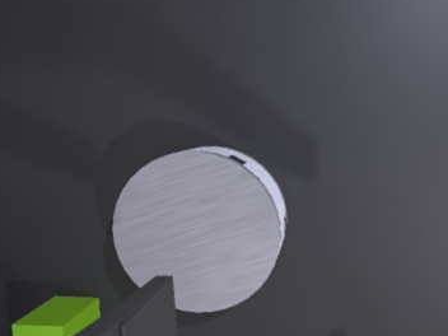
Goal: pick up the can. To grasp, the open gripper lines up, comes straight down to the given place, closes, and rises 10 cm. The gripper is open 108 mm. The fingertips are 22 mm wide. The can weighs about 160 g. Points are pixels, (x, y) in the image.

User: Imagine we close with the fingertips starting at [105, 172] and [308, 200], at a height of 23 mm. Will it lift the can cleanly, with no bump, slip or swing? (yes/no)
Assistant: yes
